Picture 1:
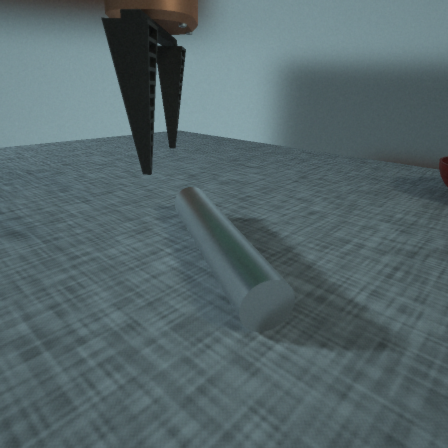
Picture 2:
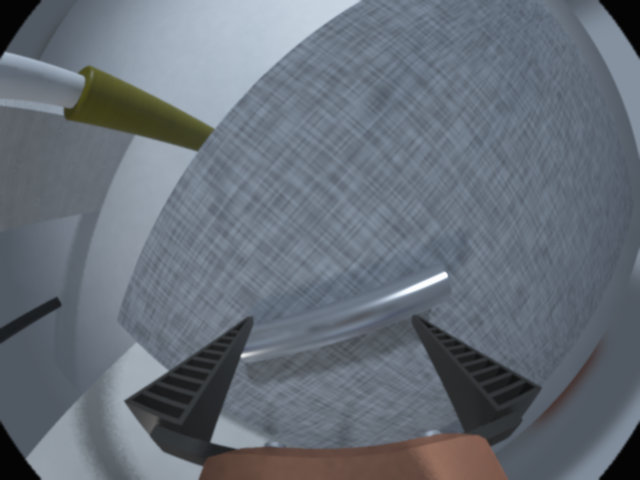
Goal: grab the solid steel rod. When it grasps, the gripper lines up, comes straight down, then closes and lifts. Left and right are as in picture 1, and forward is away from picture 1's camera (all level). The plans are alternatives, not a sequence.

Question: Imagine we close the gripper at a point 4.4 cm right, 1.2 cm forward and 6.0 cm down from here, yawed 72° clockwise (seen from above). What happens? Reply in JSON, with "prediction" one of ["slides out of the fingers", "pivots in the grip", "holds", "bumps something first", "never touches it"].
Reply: {"prediction": "slides out of the fingers"}

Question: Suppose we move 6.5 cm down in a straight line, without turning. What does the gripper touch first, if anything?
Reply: Nothing
